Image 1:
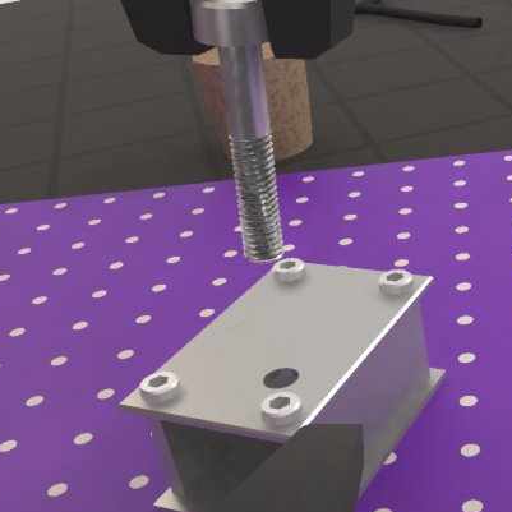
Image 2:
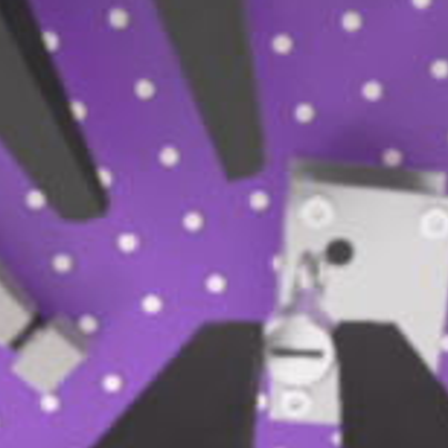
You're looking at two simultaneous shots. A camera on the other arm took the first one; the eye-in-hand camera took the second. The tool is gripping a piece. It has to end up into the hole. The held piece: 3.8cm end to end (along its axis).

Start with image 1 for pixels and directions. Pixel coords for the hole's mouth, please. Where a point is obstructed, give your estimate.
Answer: (281, 378)
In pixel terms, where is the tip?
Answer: (264, 255)
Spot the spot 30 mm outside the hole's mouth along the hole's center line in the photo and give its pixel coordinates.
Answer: (241, 221)
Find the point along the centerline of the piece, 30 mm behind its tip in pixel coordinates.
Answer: (240, 55)
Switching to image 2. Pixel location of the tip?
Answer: (313, 263)
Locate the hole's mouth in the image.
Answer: (339, 252)
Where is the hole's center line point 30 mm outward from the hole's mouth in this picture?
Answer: (350, 301)
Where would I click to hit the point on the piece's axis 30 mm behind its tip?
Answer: (301, 330)
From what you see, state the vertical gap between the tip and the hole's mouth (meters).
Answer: 0.0278 m
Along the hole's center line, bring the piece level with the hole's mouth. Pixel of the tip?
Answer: (307, 222)
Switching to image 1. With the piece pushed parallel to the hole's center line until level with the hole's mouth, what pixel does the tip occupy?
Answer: (300, 403)
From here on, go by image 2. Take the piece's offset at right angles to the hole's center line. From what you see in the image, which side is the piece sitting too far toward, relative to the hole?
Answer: The left
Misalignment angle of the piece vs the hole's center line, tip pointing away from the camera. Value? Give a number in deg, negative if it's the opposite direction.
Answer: -1.1
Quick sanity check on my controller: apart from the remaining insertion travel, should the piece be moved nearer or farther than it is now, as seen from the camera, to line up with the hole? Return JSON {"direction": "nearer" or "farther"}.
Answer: {"direction": "farther"}
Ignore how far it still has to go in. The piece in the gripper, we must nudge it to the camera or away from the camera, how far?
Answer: Away from the camera, 7.7 mm.
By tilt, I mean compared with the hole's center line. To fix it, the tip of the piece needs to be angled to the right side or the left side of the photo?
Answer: It needs to be angled to the left side.
